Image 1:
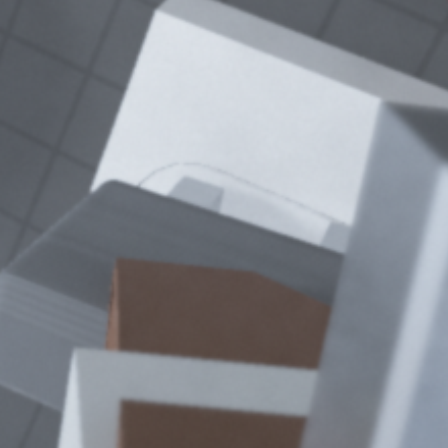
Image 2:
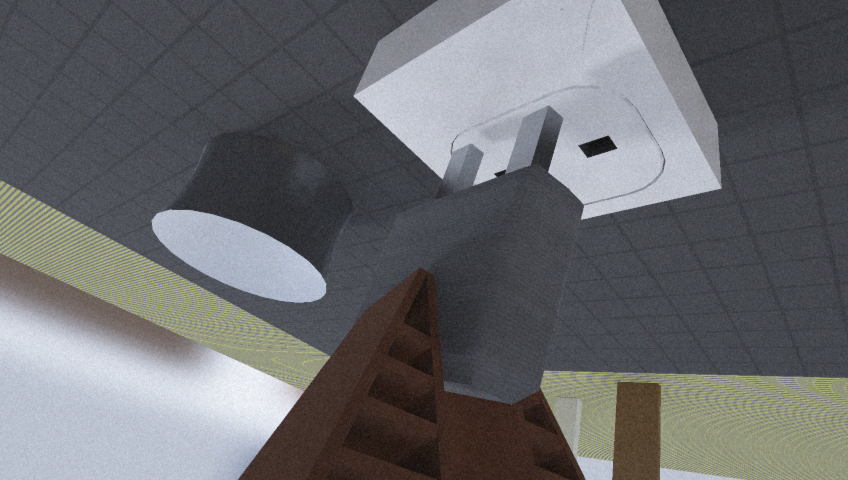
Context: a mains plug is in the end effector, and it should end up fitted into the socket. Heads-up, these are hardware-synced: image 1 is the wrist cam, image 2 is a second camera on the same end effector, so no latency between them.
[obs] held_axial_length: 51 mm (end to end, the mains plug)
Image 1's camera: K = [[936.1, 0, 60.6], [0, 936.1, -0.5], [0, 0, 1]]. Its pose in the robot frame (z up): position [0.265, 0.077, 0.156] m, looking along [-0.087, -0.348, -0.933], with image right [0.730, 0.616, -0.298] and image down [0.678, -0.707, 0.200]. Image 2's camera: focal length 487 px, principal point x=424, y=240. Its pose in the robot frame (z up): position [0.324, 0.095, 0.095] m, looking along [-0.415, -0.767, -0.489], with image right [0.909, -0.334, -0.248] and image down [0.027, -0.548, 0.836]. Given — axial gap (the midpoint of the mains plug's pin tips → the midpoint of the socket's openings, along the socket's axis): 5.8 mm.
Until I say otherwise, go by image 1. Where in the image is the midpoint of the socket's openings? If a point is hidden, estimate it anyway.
x=243, y=291

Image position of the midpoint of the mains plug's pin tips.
x=274, y=215

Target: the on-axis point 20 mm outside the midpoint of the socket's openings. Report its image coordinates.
x=226, y=362

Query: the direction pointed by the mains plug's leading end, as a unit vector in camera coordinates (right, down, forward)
[0.44, -0.18, 0.88]

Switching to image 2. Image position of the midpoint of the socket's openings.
x=550, y=162

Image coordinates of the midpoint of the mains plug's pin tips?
x=502, y=134

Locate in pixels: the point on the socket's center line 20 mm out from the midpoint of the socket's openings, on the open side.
x=539, y=235

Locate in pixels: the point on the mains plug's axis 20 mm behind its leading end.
x=474, y=219

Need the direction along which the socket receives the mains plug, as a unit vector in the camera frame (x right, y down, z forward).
[0.25, -0.84, 0.49]

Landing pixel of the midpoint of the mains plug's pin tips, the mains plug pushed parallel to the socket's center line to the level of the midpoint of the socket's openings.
x=507, y=114

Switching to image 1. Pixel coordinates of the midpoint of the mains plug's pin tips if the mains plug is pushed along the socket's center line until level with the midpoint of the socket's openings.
x=277, y=199

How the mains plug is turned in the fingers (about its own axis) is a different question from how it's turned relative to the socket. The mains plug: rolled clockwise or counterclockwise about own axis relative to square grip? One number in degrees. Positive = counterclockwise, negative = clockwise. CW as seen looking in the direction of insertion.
0

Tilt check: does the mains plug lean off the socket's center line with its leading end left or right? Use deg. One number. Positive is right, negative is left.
9

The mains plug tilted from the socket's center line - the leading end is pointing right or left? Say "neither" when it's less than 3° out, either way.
Right

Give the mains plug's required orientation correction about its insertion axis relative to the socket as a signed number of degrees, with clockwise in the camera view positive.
10°

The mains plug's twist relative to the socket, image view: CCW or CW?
CCW

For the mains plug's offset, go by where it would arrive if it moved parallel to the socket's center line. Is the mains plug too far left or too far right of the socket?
right

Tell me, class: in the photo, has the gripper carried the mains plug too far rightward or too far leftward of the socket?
It has carried it too far rightward.

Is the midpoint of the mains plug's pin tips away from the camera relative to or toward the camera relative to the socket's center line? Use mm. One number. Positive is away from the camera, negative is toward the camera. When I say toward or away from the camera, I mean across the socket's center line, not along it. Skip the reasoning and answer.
-16.5

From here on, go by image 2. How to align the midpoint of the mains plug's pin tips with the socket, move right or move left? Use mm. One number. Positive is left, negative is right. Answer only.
-11.0

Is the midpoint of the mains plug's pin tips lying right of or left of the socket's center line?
Left

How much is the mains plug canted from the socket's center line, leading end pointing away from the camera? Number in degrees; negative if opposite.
-7

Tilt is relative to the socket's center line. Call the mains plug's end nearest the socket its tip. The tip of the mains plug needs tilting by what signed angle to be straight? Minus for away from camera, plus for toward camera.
-7°
